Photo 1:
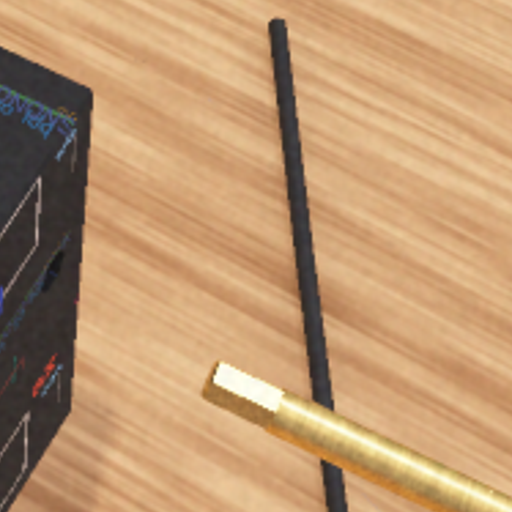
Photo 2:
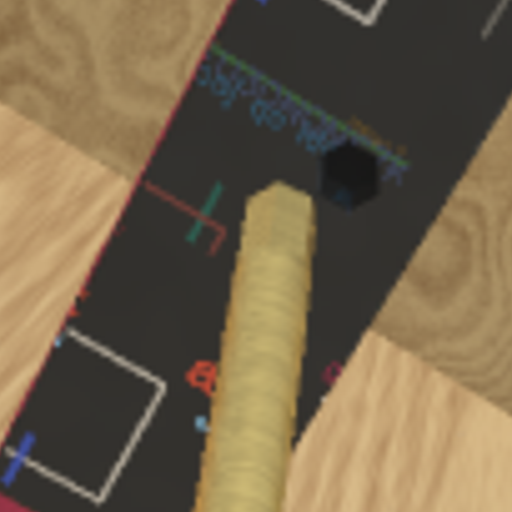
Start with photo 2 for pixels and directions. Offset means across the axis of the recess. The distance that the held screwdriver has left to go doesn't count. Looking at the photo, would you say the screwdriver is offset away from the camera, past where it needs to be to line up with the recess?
No

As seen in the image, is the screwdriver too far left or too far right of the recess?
Too far left

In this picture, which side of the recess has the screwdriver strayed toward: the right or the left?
It has strayed toward the left.

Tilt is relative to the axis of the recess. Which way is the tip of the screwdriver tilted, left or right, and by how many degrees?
Left, 7 degrees

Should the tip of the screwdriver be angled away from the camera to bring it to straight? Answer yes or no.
yes

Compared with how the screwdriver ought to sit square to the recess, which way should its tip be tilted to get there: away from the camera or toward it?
Away from the camera

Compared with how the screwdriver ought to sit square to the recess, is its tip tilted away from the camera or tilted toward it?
Toward it
